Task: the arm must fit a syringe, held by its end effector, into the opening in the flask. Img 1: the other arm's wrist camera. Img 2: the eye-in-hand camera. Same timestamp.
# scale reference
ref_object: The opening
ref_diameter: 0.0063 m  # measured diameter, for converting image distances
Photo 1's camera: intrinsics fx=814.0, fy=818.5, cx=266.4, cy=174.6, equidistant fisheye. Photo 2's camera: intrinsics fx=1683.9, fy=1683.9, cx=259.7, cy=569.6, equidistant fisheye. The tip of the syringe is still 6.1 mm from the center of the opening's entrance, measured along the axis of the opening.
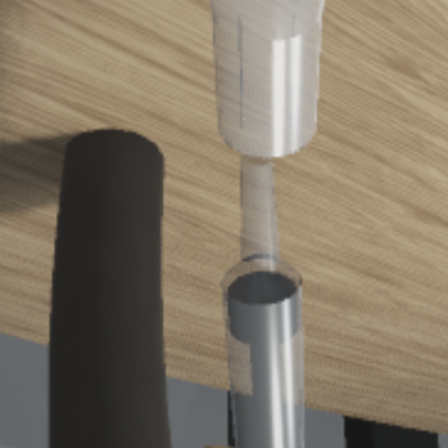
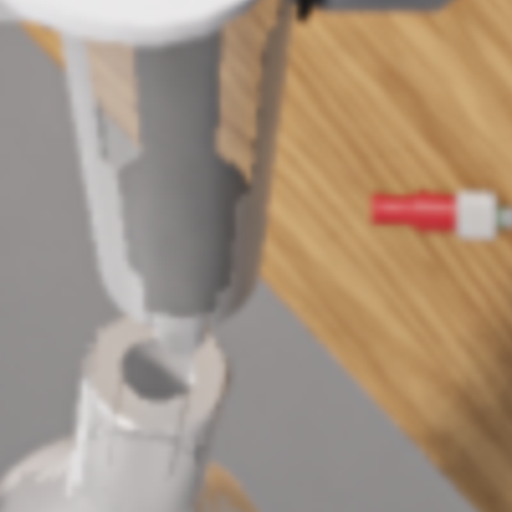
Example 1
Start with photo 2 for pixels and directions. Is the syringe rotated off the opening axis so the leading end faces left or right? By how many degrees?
4° right

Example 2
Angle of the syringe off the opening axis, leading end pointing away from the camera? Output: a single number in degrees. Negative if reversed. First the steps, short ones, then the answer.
If it were straight, the syringe would be seen about 33° from end-on
It's seen about 16° from end-on
Its back end leans 33 - 16 = 17° towards the camera, so its leading end points away from the camera
Final answer: 17

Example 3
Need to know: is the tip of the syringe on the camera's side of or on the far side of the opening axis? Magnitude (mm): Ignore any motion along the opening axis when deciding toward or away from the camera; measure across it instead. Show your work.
Photo 2: leading end at (182, 330), opening at (157, 369)
Photo 1: leading end at (256, 158), opening at (266, 125)
Let g be the gap along the axis, d the offset away from photo 2's camera, and s the offset to the right in photo 2
s ≈ 1.4 mm
In photo 2 it looks 3.4 mm out along the axis: 0.53 g + 0.85 d - 0.01 s = 3.4
In photo 1 it looks 4.3 mm out along the axis: 0.74 g - 0.67 d - 0.06 s = 4.3
Solving: g = 6.1 mm, d = 0.2 mm
Final answer: 0.2 mm to the far side
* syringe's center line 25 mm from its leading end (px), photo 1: (263, 313)
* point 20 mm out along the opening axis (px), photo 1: (266, 231)
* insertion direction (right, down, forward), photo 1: [0.00, -0.70, -0.71]
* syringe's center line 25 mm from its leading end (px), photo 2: (180, 227)
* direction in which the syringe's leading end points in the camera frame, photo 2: [-0.04, 0.14, 0.99]
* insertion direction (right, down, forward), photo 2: [-0.15, 0.41, 0.90]
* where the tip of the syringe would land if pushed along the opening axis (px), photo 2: (174, 369)
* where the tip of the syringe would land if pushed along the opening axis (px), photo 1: (255, 123)
